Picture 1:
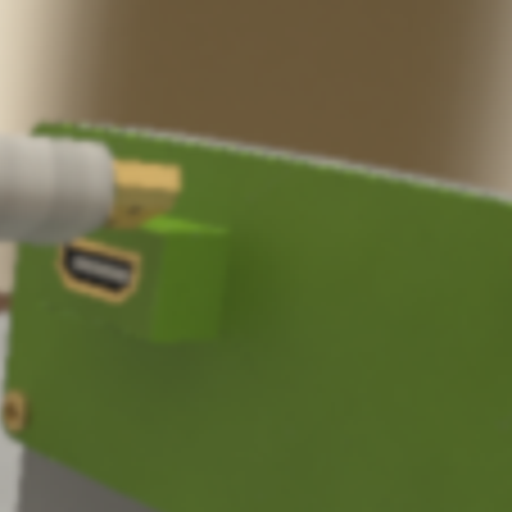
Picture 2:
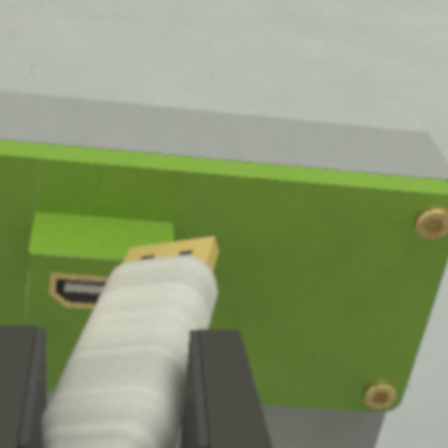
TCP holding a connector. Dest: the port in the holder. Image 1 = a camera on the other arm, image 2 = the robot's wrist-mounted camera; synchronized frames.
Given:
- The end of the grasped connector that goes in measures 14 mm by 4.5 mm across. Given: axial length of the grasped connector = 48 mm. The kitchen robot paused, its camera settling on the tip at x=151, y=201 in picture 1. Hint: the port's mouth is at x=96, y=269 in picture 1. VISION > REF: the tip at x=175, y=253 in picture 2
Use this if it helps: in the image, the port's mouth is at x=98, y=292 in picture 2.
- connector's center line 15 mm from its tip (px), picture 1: x=38, y=192
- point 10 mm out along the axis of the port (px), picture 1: x=35, y=270
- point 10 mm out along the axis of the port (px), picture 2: x=97, y=332
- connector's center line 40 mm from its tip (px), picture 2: x=108, y=429
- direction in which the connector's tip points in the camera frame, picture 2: [0.19, -0.43, 0.88]
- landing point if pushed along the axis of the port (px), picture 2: x=175, y=245
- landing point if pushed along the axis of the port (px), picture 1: x=165, y=202
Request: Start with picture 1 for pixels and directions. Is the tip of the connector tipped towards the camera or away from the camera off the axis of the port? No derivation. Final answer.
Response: towards
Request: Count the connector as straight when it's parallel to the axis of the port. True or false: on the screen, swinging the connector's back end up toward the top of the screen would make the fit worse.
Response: True
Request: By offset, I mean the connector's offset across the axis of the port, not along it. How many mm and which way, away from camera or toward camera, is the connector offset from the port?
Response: 13 mm toward the camera.
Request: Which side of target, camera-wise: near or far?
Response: Near.
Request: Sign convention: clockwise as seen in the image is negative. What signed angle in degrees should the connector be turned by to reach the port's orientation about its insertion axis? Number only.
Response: -22.4
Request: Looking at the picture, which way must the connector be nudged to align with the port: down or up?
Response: Down
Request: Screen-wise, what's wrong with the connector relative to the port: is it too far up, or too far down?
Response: It's too far up on the screen.
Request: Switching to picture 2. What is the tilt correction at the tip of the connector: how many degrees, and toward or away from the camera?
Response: 2.4° toward the camera
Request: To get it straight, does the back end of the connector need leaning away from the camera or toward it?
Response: Away from the camera
